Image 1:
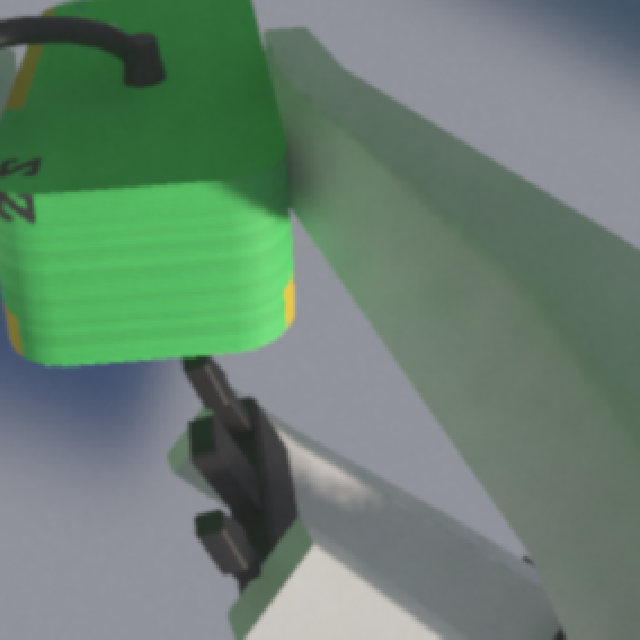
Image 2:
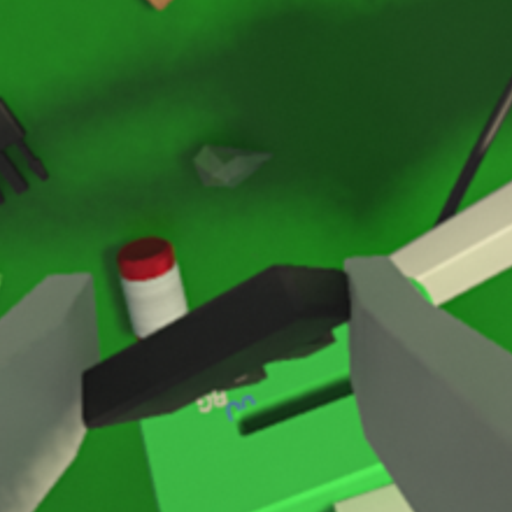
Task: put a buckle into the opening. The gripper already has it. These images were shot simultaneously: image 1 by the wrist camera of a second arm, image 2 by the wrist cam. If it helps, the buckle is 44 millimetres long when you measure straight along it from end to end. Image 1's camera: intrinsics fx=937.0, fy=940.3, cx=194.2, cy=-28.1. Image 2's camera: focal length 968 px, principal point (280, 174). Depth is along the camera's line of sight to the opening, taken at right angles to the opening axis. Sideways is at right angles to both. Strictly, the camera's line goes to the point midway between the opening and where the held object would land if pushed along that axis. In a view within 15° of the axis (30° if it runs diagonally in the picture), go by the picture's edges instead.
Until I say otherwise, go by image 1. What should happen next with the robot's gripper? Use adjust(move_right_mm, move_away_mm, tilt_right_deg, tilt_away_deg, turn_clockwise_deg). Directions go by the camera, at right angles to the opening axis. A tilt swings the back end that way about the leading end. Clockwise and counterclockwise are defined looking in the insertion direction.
adjust(-3.4, 7.1, -18, -19, 1)
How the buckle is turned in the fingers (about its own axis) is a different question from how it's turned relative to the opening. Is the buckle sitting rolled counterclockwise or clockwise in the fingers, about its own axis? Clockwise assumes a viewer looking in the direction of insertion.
counterclockwise
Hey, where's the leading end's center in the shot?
(201, 436)
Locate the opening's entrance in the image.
(158, 225)
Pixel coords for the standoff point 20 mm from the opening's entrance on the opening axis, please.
(169, 336)
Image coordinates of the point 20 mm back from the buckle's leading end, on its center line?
(242, 489)
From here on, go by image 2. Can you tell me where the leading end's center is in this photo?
(317, 337)
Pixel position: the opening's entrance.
(312, 396)
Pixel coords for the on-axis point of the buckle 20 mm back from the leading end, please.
(263, 342)
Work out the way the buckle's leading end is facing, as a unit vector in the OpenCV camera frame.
[0.43, 0.12, 0.90]
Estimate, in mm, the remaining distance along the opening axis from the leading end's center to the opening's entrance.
33.1 mm
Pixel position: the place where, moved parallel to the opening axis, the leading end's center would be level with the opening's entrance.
(352, 400)
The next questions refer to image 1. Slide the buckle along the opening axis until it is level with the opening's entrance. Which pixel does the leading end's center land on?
(184, 251)
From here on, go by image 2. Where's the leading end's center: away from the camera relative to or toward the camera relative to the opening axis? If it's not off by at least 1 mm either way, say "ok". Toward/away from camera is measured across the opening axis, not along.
toward
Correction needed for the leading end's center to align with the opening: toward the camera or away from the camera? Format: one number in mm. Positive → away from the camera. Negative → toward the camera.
5.1
